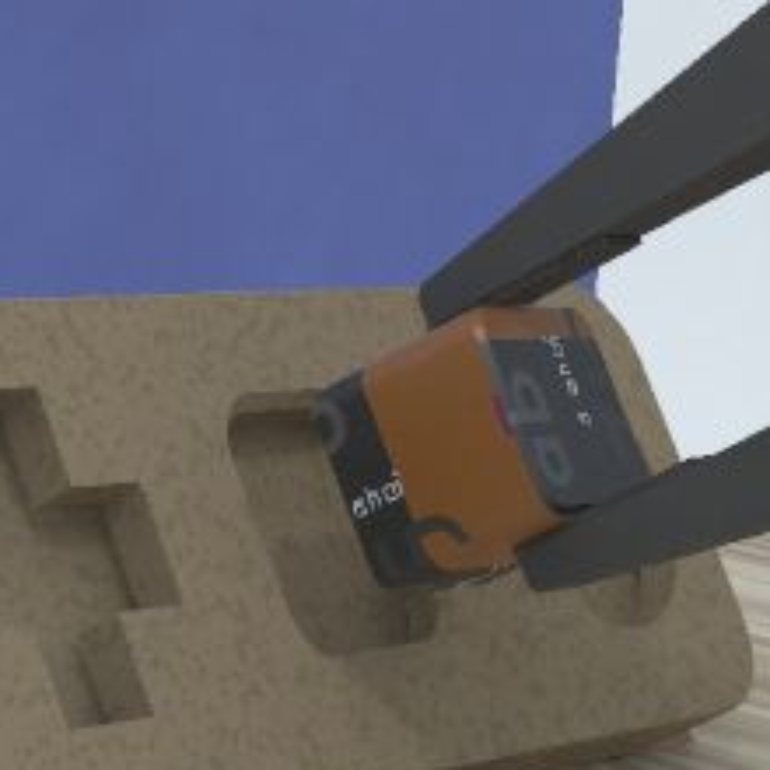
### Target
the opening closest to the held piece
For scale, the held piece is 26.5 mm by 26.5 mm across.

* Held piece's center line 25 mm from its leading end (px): [560, 408]
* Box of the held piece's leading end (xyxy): [306, 393, 488, 592]
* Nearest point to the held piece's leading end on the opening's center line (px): [417, 484]
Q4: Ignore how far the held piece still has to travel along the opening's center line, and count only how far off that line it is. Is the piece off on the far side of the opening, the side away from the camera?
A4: No
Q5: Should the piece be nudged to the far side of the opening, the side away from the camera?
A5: Yes
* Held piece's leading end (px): [398, 490]
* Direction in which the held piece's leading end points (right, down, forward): [-0.76, 0.43, 0.49]
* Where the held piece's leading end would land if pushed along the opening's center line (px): [325, 528]
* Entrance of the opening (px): [344, 522]
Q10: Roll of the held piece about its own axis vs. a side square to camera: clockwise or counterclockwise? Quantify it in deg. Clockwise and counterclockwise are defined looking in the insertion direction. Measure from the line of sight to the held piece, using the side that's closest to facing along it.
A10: Clockwise, 12°
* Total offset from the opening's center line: 0.43 cm
